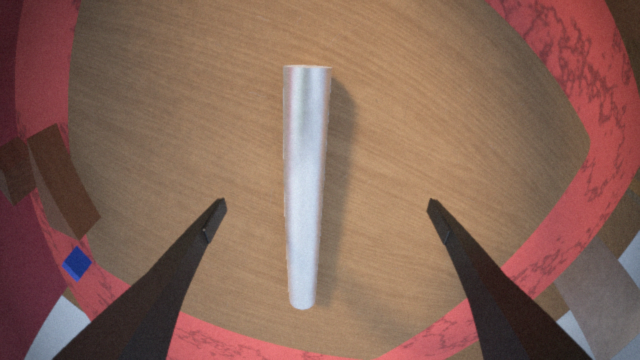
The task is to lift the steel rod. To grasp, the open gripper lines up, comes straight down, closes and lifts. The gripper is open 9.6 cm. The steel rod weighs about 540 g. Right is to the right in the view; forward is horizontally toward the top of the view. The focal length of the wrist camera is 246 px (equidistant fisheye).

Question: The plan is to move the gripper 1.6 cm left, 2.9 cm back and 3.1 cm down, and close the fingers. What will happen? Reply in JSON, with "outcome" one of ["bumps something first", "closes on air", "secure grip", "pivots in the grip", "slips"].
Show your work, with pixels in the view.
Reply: Open fingertips: [229, 211] and [378, 213]
Their height above the table: 0.7 cm
Way in: clear.
The fingers overlap it by 1.5 cm from their tips.
Width at the pads: 2.2 cm
Once gripped, the pads press on it head-on.
Weight: about 540 g
Center of mass: [303, 219], 0.1 cm horizontally from the middle of where it's gripped
The pads can hold that.
Answer: {"outcome": "secure grip"}

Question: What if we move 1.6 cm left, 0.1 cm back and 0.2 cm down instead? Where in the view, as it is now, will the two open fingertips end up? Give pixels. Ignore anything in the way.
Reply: [199, 201] and [394, 203]
